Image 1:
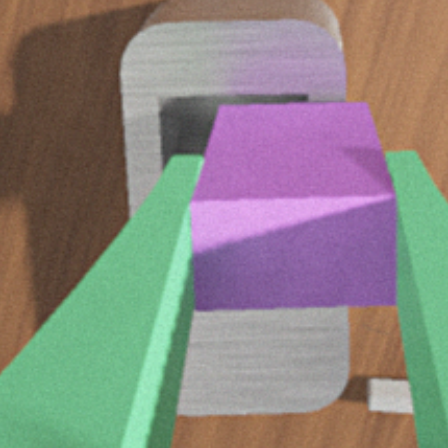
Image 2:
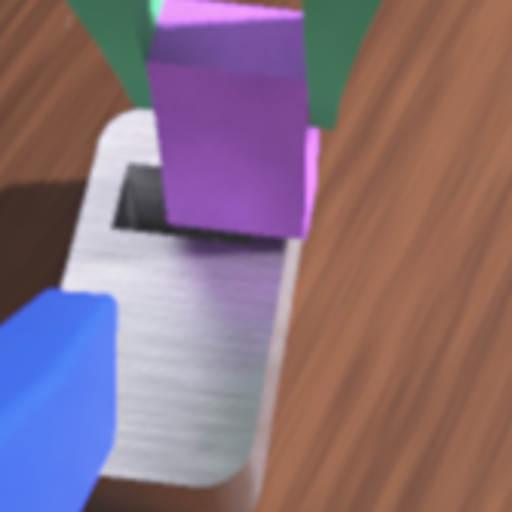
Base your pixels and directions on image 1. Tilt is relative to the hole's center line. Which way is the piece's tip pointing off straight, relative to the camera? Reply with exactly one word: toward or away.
away
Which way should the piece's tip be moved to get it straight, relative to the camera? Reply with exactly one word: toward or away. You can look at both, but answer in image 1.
toward
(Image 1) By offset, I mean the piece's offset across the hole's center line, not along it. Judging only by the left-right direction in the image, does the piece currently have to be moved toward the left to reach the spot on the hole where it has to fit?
Yes
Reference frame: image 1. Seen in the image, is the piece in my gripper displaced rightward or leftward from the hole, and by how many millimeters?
Rightward, 9.7 mm
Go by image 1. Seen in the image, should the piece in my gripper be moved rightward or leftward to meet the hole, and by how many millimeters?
Leftward, 9.7 mm
